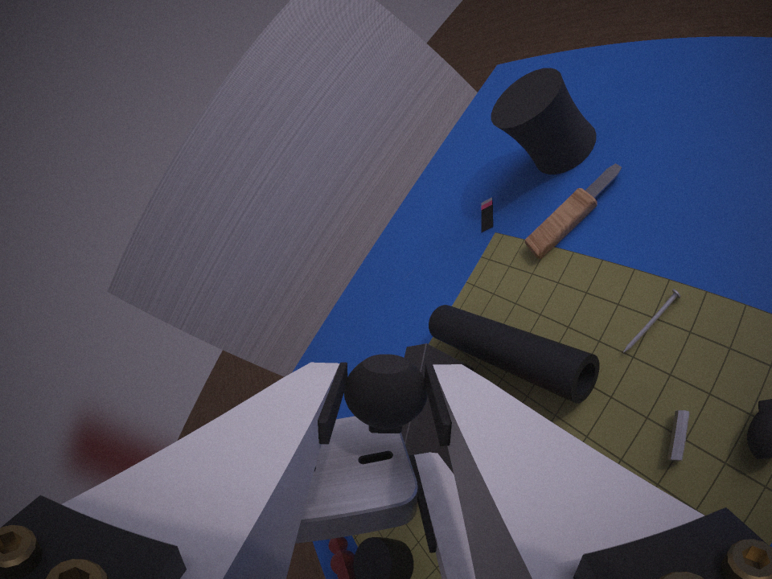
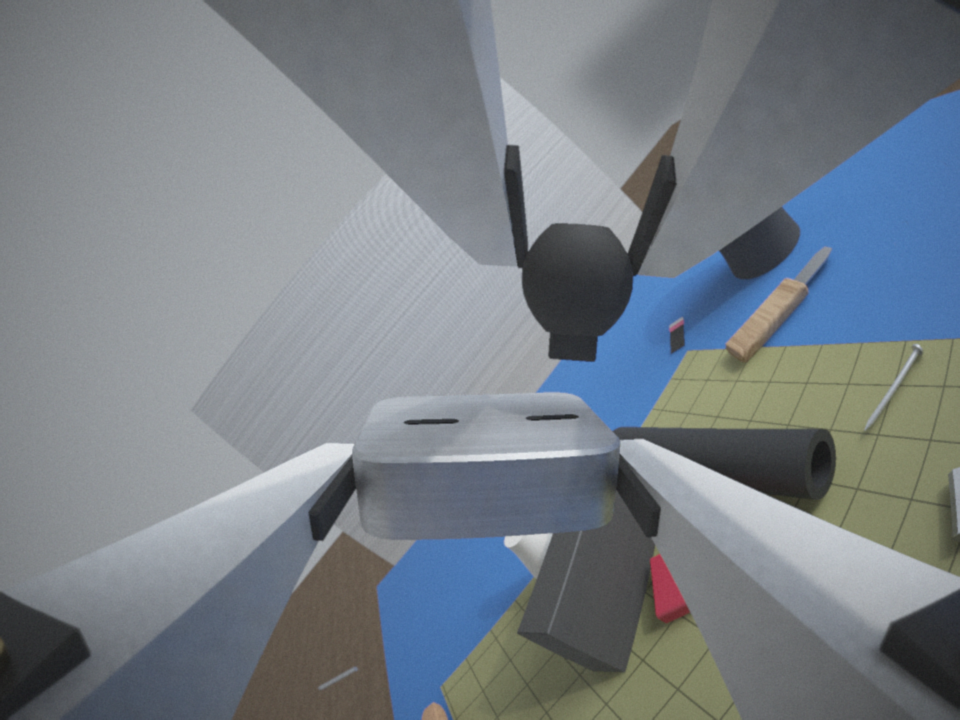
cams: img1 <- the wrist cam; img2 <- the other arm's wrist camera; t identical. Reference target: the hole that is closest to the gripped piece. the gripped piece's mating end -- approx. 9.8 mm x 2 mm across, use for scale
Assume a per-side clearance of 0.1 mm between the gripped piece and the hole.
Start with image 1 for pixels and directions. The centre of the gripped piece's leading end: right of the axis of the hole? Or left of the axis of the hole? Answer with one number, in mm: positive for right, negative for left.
3.8
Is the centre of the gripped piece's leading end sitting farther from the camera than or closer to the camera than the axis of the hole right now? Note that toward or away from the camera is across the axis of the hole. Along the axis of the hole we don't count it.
Farther
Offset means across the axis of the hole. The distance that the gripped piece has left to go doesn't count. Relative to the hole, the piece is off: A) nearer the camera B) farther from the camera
B
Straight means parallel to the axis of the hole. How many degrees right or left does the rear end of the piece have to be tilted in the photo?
3° left.
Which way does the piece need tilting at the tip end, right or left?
Right
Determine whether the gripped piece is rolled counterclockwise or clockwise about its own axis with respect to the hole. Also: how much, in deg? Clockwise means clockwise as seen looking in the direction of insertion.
Clockwise, 13 deg
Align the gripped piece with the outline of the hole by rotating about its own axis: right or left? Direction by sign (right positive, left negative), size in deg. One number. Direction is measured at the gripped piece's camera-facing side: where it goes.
13
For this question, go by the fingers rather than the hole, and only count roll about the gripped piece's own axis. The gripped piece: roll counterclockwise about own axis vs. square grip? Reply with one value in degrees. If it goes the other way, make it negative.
0
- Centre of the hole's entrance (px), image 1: (375, 457)
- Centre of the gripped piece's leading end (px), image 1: (385, 430)
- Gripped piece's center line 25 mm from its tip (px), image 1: (386, 369)
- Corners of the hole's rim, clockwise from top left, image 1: (359, 457), (390, 451), (391, 457), (360, 463)
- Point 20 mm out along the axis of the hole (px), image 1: (370, 418)
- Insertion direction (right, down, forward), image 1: [0.05, 0.85, 0.52]
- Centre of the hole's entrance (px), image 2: (552, 417)
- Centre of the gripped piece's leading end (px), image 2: (571, 359)
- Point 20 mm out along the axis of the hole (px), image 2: (554, 320)
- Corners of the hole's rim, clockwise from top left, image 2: (527, 416), (574, 414), (577, 418), (529, 420)
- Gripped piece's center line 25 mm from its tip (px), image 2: (579, 235)
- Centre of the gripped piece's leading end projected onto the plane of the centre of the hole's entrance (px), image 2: (570, 415)
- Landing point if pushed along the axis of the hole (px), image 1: (387, 452)
